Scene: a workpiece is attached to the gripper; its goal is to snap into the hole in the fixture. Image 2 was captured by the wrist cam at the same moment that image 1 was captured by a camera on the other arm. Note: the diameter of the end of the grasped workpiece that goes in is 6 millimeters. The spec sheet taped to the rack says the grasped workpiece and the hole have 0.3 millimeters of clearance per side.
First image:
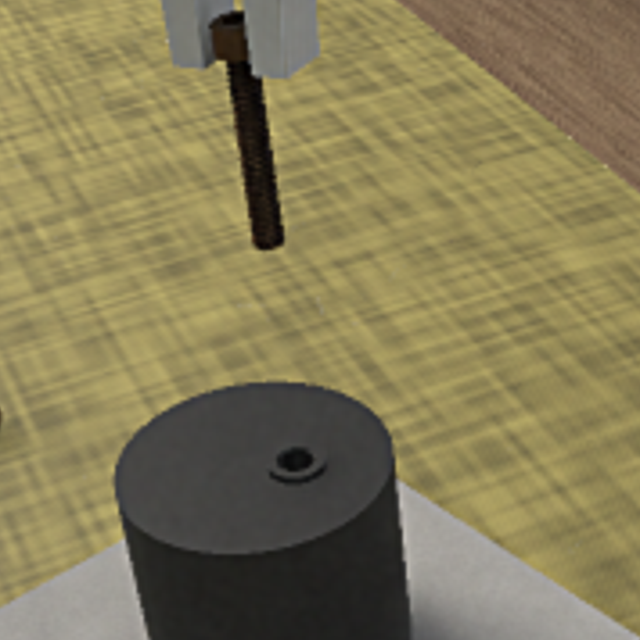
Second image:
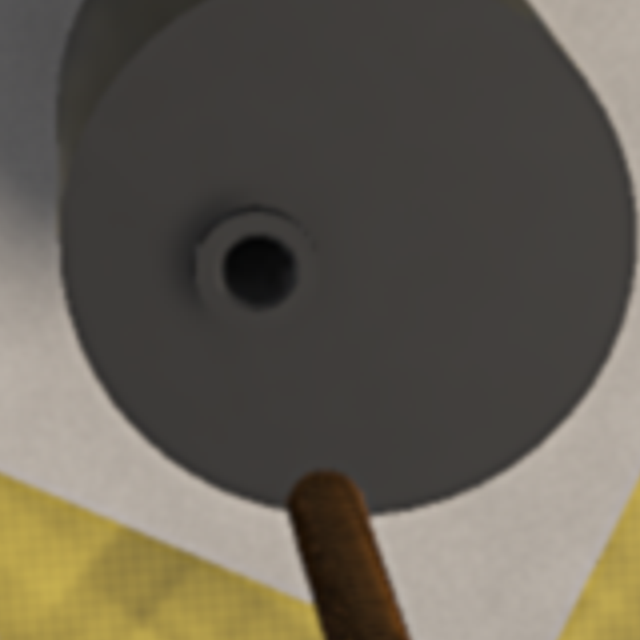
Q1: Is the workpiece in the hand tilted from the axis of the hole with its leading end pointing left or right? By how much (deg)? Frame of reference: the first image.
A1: right, 1°
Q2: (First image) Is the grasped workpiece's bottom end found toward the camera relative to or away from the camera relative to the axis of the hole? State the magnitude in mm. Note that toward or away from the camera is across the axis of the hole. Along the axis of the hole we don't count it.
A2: away, 3.5 mm
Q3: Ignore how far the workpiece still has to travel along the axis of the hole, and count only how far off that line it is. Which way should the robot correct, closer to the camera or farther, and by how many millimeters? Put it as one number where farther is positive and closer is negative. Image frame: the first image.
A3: -3.5 mm
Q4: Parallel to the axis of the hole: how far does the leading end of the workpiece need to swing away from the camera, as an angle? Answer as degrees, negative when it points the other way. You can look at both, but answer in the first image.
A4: 1
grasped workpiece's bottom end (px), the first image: [269, 243]
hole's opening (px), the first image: [296, 459]
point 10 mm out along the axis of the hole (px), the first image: [290, 416]
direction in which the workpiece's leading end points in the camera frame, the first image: [0.03, 0.83, 0.56]
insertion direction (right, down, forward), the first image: [0.00, 0.82, 0.57]
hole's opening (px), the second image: [257, 271]
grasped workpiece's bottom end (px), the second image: [323, 503]
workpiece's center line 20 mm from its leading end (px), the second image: [362, 625]
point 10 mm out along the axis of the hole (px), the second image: [265, 308]
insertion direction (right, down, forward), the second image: [0.03, -0.15, 0.99]
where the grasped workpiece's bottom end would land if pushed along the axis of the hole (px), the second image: [275, 303]
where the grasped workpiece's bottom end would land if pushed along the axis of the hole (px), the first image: [296, 447]
